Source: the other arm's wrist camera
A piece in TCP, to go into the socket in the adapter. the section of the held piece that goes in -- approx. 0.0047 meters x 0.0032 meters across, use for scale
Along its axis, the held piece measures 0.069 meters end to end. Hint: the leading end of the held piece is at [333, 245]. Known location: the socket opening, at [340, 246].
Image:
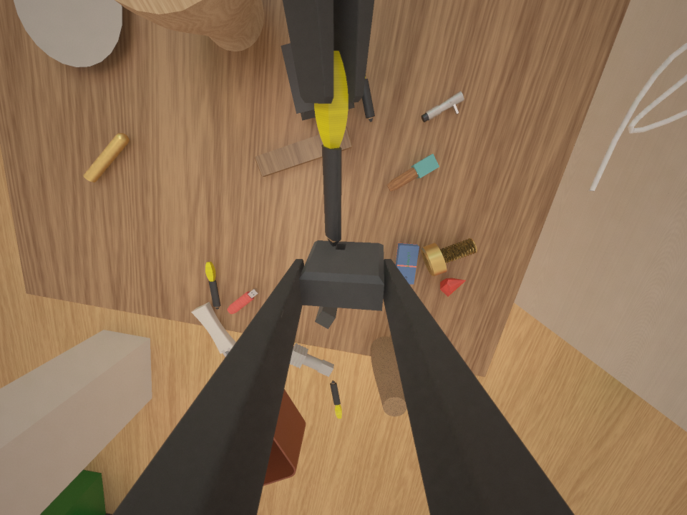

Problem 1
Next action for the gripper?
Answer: Swing the piece's back end 2 degrees to the far side, pivoting on its tip. Roll it 39 degrees clockwise, as seen from its back end. Move the piece 3 mm right. Then slide it straight in.
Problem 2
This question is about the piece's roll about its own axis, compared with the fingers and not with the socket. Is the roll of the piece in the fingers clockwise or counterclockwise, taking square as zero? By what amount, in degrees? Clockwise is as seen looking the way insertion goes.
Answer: Hard to tell from this view: probably between 24 degrees clockwise and 20 degrees counterclockwise. I'd look again from closer, or from another side.
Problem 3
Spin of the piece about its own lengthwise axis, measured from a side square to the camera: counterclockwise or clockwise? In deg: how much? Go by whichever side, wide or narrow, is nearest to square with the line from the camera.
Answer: Unclear from this view: probably between 9 degrees counterclockwise and 54 degrees counterclockwise. A closer look or another angle would help.
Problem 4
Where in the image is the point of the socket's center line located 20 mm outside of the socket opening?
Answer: [339, 204]
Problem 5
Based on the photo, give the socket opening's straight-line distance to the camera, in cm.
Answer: 11.9 cm
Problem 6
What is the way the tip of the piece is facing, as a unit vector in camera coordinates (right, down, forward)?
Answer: [-0.01, 0.82, 0.58]
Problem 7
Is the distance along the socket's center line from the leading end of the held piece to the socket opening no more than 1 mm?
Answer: yes
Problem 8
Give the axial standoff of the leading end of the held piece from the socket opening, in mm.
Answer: 1
